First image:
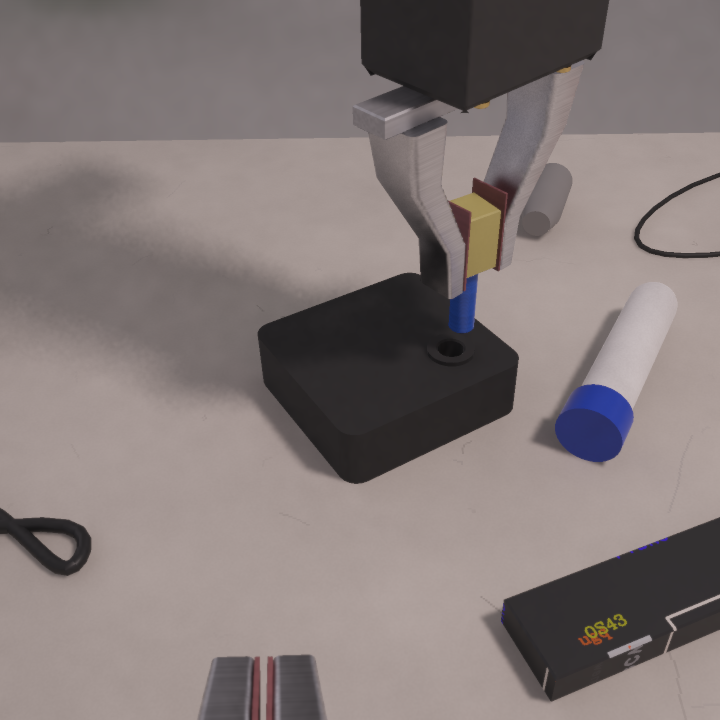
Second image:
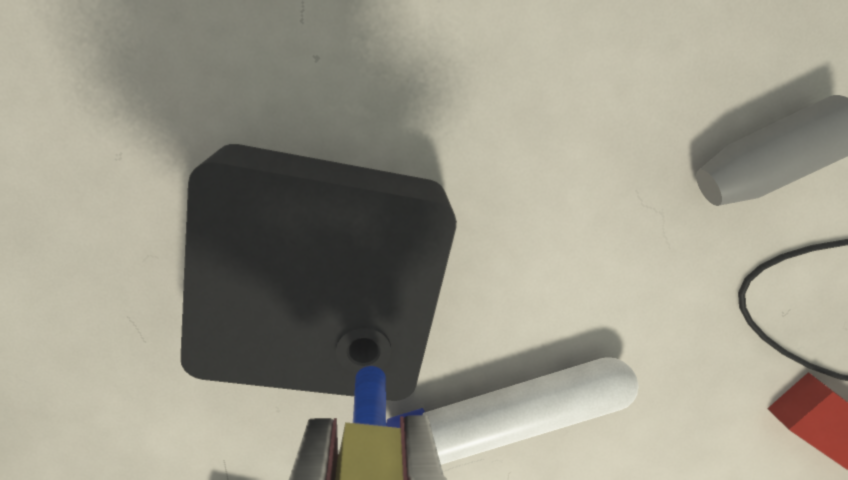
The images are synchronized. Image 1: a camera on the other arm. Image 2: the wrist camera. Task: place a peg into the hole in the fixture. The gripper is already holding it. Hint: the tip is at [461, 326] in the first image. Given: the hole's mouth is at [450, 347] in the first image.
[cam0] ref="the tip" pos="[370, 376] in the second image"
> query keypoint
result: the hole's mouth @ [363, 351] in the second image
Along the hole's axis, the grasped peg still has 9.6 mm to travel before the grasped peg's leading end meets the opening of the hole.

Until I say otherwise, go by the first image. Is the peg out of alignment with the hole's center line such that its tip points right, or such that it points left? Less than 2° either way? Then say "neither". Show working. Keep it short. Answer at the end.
Tip at [461, 326]
30 mm back along its center line: [466, 255]
If it were straight, that would be at [465, 254]
The difference has a component of 0.8 px right
At about 3.04 px/mm, that's 0.8 / 3.04 = 0.3 mm
Its back end leans asin(0.3 / 30) = 1° that way, so its tip points left
Final answer: neither
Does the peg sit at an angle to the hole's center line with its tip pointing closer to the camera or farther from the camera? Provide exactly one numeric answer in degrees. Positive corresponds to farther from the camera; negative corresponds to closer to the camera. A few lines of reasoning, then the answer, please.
If it were straight, the peg would be seen about 53° from end-on
It's seen about 52° from end-on
Its back end leans 53 - 52 = 1° closer to the camera, so its tip points farther from the camera
Final answer: 1
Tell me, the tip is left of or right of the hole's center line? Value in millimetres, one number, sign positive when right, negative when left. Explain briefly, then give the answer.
Tip at [461, 326], hole at [450, 347]
Gap along the axis ≈ 9.6 mm
Pushed straight in, it lands at [459, 347]
Its miss has a component of 8.9 px right
Scale that way ≈ 2.79 px/mm
Offset = 8.9 / 2.79 = 3.2 mm
Final answer: 3.2
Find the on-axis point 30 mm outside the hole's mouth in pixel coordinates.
[454, 278]
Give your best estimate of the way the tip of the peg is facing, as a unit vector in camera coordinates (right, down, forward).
[0.02, 0.76, 0.65]
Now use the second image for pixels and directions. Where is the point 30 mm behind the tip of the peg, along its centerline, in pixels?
[368, 456]
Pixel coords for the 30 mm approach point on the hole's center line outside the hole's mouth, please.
[361, 419]
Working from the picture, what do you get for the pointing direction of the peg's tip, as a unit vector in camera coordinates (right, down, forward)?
[-0.08, -0.40, 0.91]
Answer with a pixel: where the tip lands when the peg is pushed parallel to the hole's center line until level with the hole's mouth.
[370, 357]
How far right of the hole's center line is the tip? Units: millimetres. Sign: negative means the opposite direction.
2.3
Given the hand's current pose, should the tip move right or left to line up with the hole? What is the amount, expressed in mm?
Left, 2.3 mm
